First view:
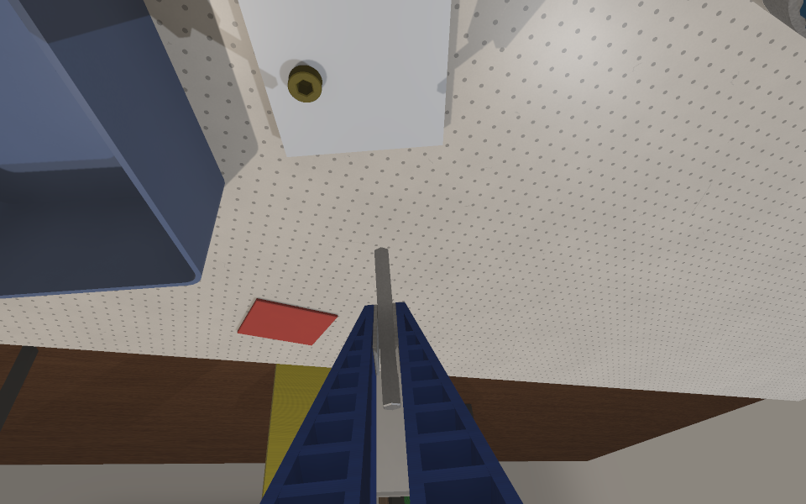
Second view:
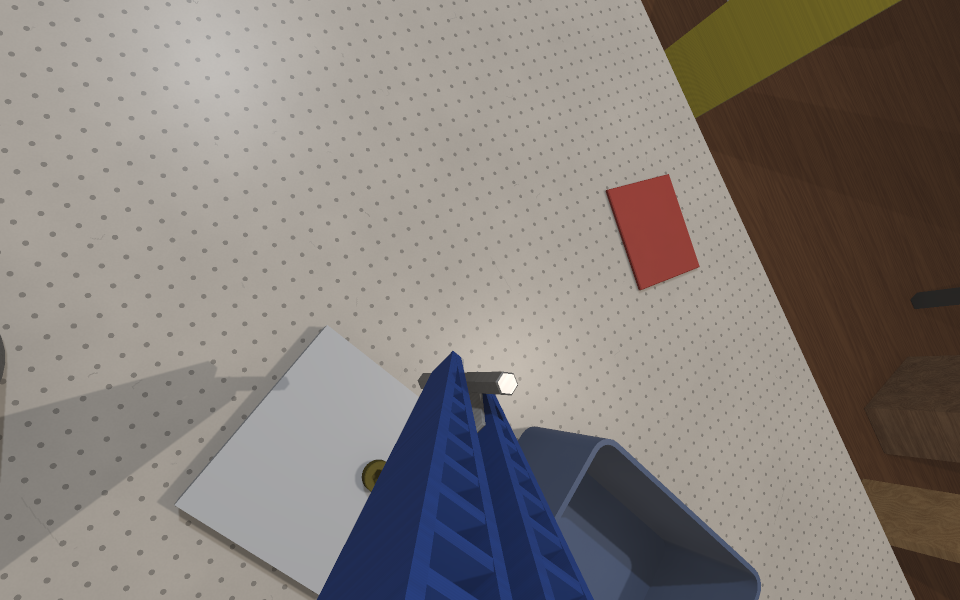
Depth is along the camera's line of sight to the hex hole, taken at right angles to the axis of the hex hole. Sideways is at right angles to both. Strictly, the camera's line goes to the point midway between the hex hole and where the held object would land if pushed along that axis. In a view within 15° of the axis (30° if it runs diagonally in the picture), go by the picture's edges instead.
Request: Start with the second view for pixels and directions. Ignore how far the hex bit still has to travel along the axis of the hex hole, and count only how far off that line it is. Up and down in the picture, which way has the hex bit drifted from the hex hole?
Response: Up

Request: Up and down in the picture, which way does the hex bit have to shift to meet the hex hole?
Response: Down

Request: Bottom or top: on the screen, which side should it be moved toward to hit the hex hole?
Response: bottom
